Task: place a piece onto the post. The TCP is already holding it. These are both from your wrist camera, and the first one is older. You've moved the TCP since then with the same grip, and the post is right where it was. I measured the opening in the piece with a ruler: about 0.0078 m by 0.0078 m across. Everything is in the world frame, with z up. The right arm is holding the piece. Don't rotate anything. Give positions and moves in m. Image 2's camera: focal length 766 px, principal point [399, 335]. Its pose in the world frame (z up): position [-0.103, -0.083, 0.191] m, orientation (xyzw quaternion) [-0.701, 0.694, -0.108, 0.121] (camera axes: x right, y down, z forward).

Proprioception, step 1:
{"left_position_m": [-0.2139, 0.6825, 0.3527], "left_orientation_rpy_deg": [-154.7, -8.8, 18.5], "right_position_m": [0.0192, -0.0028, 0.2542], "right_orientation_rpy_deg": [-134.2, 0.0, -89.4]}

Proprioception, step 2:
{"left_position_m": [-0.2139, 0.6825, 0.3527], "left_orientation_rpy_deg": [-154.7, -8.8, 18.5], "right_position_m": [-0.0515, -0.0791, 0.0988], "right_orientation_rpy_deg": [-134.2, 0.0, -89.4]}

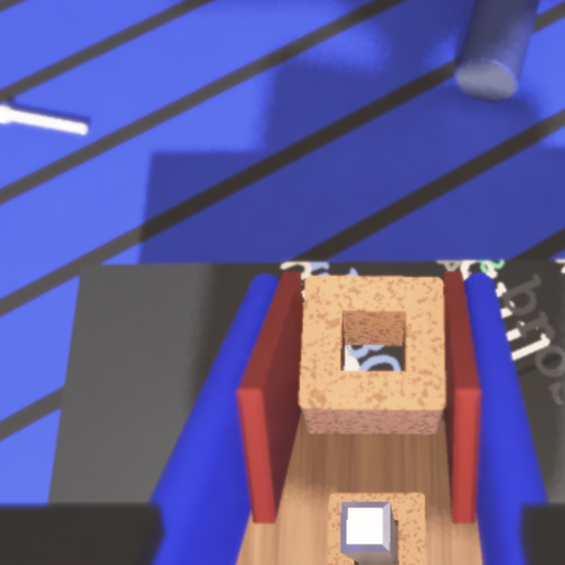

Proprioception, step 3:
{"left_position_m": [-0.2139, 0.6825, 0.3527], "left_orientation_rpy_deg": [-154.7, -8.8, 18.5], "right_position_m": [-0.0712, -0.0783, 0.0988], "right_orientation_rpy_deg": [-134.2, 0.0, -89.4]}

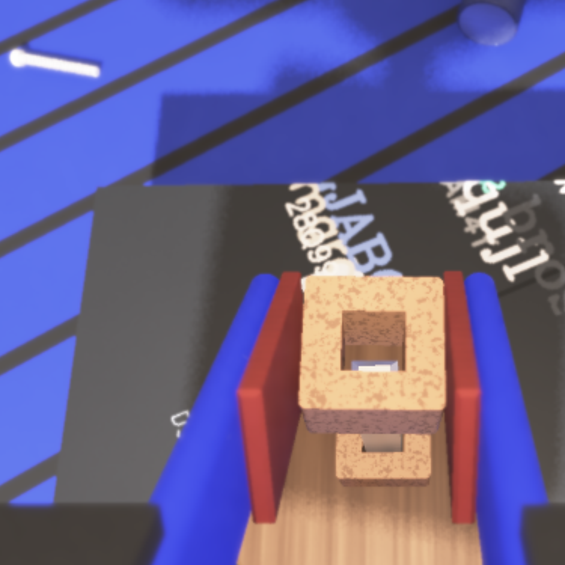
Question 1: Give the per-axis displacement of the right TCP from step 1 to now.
[-0.0904, -0.0755, -0.1554]
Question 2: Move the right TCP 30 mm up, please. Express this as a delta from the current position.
[0.0000, 0.0000, 0.0300]
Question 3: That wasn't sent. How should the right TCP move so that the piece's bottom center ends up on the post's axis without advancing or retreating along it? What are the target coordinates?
[-0.0712, -0.0782, 0.0988]
